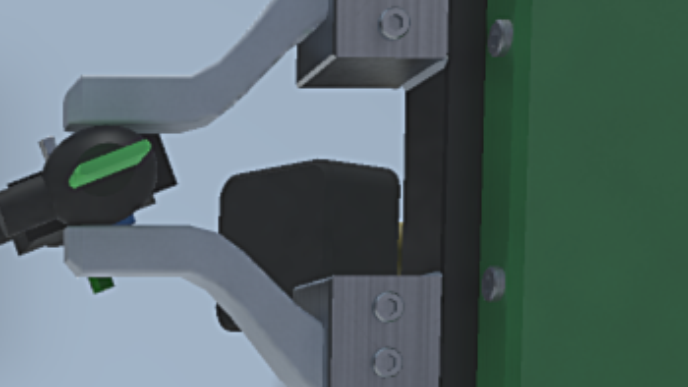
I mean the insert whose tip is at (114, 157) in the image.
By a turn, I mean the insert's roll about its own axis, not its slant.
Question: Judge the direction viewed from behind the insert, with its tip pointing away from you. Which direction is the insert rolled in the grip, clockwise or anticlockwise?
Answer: Clockwise
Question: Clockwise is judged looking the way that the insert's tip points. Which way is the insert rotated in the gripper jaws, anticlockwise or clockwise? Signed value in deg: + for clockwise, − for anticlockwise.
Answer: +21
